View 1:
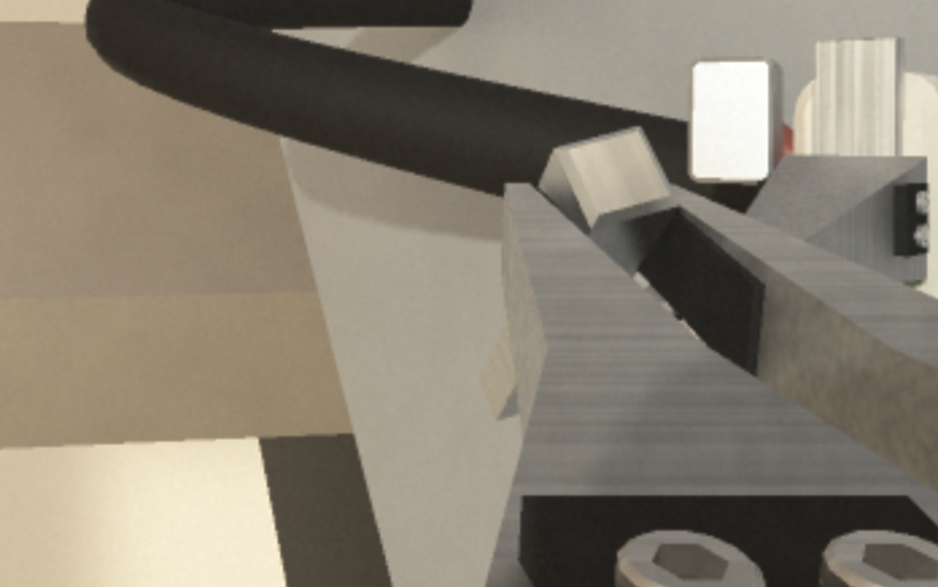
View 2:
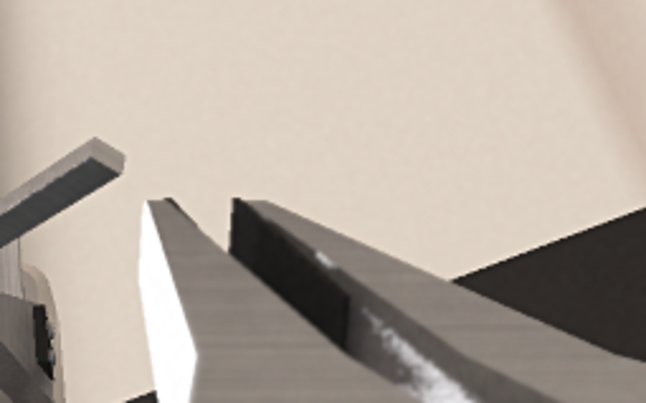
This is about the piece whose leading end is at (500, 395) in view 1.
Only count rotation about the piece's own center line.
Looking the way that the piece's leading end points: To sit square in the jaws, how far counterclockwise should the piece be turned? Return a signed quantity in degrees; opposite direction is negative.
-15.3
